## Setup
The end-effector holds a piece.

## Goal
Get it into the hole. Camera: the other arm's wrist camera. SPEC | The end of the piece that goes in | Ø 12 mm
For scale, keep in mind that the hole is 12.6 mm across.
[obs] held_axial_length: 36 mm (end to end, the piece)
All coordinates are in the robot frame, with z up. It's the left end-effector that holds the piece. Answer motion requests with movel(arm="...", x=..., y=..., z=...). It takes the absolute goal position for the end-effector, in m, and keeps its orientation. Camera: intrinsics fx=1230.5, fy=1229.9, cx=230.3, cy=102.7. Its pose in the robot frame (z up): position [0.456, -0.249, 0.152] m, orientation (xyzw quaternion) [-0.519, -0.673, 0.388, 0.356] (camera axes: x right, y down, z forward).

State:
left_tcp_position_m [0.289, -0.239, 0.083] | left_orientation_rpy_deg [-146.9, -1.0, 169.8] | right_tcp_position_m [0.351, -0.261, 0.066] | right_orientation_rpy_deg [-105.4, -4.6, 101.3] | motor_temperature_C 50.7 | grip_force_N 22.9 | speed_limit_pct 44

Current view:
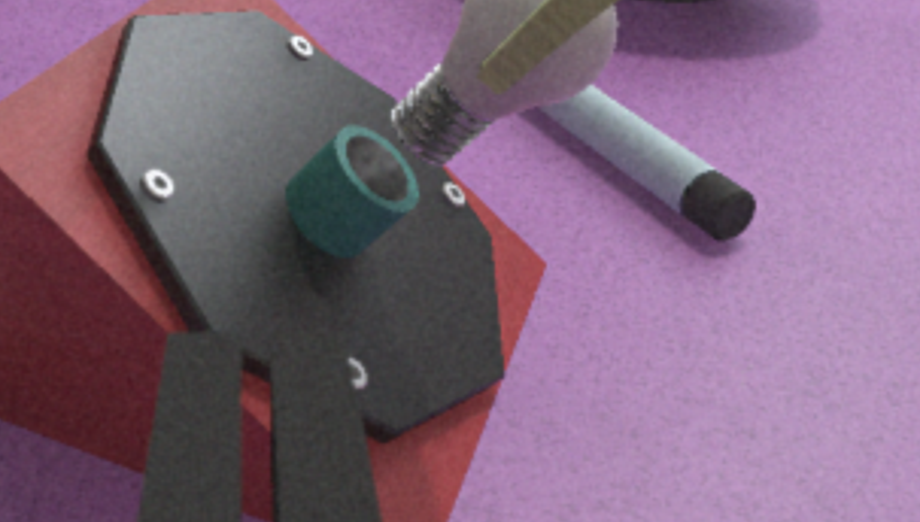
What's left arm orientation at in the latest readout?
[-146.9, -1.0, 169.8]
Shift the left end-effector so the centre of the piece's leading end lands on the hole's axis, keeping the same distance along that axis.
movel(arm="left", x=0.291, y=-0.240, z=0.084)
